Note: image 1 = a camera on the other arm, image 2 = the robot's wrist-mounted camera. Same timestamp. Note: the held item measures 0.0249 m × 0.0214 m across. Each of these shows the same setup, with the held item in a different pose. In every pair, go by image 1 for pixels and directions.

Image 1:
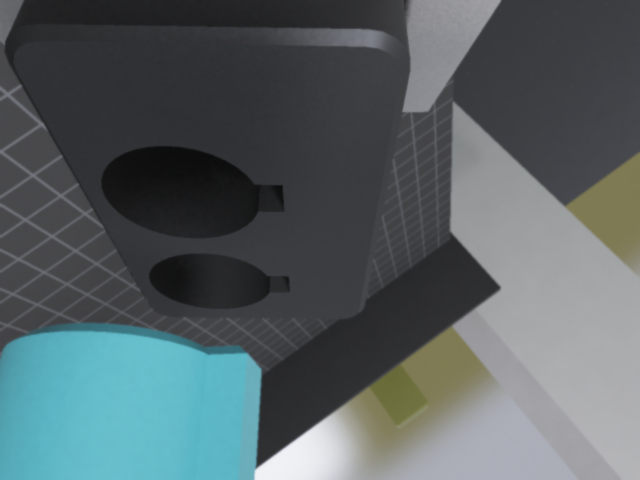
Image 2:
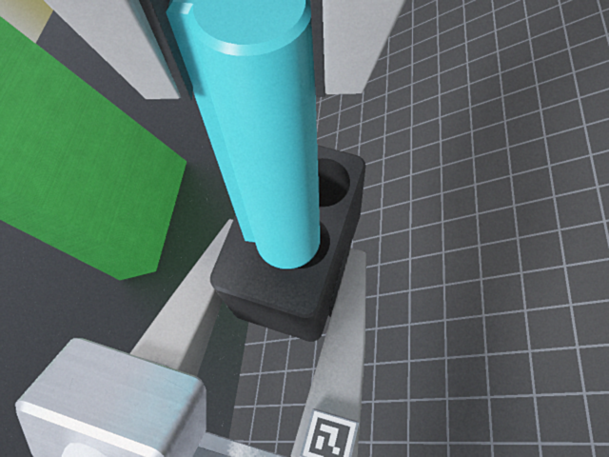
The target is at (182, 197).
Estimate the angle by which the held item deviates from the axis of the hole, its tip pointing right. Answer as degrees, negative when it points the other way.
-1
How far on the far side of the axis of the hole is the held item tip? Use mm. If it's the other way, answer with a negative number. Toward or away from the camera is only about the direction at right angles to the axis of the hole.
-10
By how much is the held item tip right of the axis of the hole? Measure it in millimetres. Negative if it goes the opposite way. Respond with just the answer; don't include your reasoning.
-4
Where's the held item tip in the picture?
(121, 355)
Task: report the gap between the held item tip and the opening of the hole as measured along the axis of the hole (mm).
28

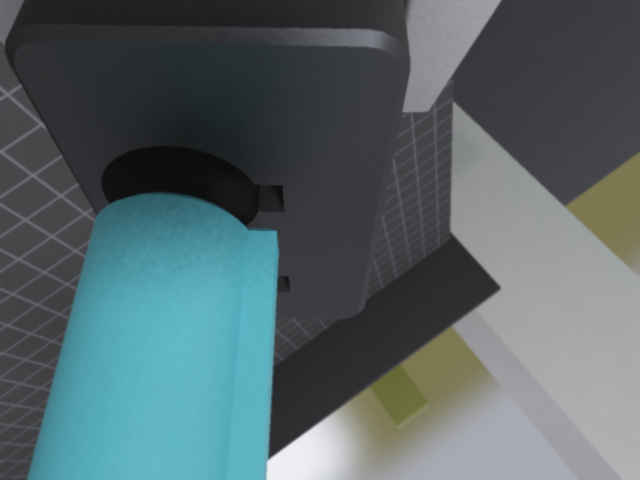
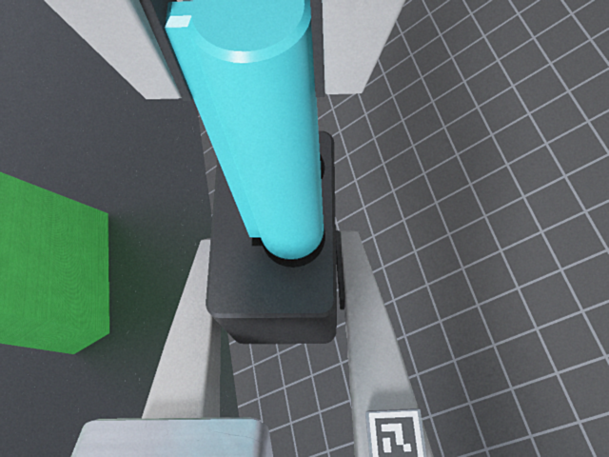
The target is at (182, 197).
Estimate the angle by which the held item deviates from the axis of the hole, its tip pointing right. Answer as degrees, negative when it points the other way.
0
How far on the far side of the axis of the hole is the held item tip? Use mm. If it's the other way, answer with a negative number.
0
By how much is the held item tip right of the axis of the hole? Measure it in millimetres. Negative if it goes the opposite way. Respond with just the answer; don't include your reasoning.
0
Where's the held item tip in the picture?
(176, 233)
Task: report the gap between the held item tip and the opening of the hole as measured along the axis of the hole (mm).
6

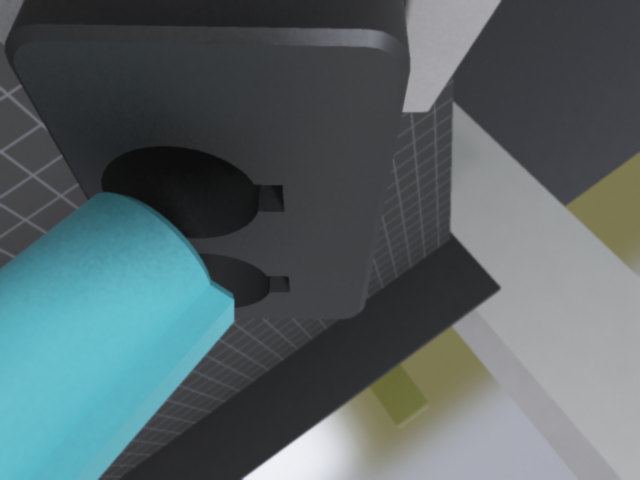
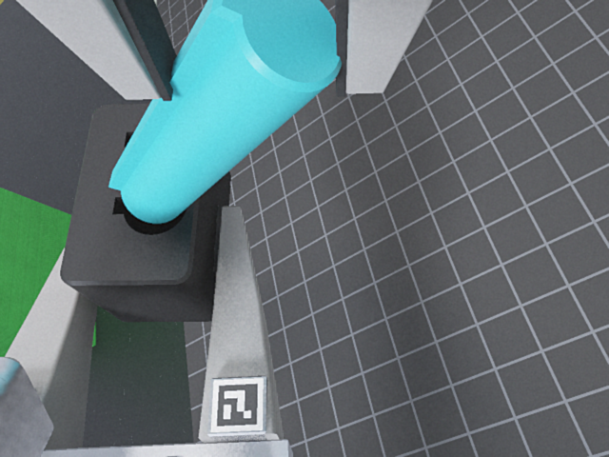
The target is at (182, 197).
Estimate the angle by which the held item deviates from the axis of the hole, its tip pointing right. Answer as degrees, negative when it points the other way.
+33
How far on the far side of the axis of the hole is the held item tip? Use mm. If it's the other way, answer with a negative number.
+1
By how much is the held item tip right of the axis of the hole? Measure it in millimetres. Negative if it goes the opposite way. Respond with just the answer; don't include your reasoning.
-2
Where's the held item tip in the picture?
(156, 250)
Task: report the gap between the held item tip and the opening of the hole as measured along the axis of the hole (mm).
9

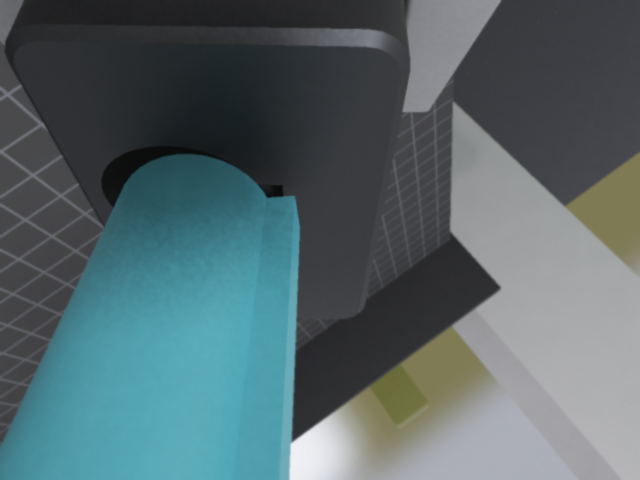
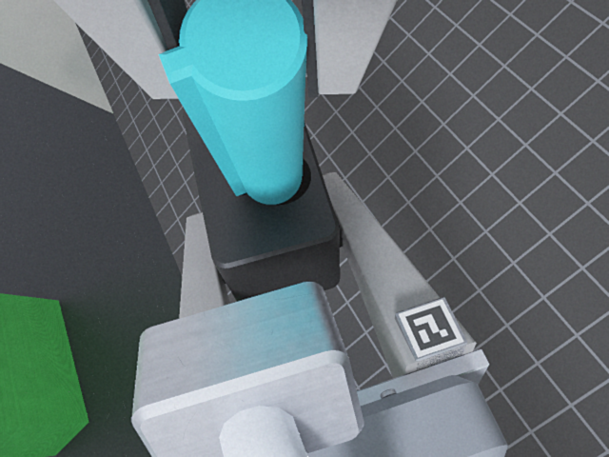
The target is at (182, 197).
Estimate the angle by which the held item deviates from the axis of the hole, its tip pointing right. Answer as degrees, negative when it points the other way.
+5
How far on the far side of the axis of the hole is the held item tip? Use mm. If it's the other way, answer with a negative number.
-1
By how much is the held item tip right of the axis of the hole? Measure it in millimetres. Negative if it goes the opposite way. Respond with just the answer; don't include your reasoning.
+3
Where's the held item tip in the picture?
(198, 215)
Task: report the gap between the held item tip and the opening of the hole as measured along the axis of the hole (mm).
3
